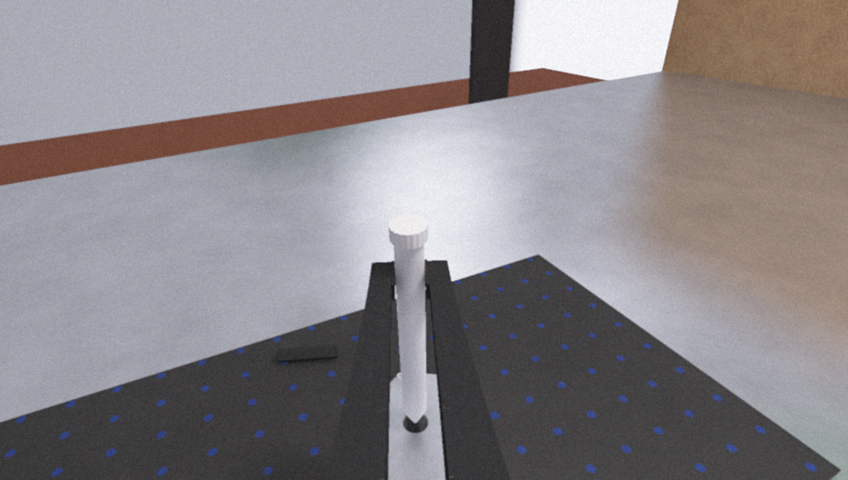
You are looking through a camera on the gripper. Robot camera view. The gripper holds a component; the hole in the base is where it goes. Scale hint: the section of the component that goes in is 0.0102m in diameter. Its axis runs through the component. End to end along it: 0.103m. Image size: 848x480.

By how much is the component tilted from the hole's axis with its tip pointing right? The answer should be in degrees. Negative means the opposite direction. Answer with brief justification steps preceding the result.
Tip at [415, 420]
50 mm back along its center line: [412, 340]
If it were straight, that would be at [412, 334]
The difference has a component of 0.2 px left
At about 2.58 px/mm, that's 0.2 / 2.58 = 0.1 mm
Its upper end leans asin(0.1 / 50) = 0° that way
Answer: 0

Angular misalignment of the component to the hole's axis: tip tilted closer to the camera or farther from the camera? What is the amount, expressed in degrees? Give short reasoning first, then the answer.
Tip at [415, 420]
50 mm back along its center line: [412, 340]
If it were straight, that would be at [412, 334]
The difference has a component of 6.1 px closer to the camera
At about 1.76 px/mm, that's 6.1 / 1.76 = 3.5 mm
Its upper end leans asin(3.5 / 50) = 4° that way, so its tip points farther from the camera
Answer: farther, 4°

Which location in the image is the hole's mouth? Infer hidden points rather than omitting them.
[415, 421]

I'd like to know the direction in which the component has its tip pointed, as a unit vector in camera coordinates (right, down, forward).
[0.02, 0.83, 0.56]

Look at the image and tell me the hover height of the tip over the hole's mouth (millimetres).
1.1 mm

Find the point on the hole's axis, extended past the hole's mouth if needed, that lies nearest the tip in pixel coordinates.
[415, 420]
